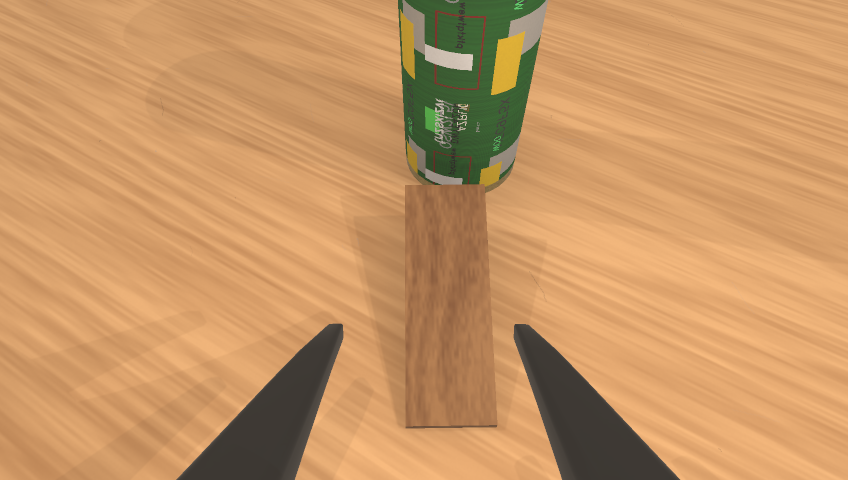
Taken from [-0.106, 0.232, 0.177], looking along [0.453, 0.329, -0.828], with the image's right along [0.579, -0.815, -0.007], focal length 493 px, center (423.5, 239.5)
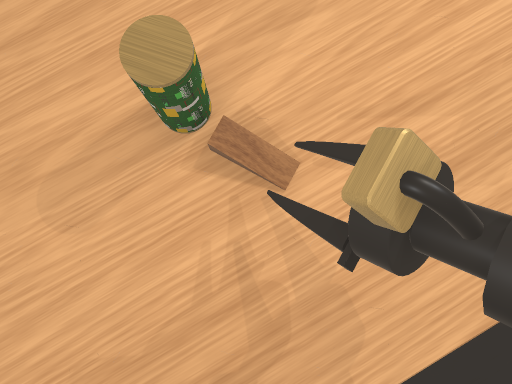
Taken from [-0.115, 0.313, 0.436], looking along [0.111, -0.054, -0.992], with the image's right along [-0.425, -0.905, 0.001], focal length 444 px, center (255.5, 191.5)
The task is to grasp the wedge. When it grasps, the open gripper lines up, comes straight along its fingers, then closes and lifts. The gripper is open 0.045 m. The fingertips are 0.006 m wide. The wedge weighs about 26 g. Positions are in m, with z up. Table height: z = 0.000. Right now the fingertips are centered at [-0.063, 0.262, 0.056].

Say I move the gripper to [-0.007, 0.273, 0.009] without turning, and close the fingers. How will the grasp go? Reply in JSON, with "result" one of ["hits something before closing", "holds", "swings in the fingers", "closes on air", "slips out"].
{"result": "hits something before closing"}

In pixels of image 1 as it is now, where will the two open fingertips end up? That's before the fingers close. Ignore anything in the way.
[430, 258] and [542, 258]
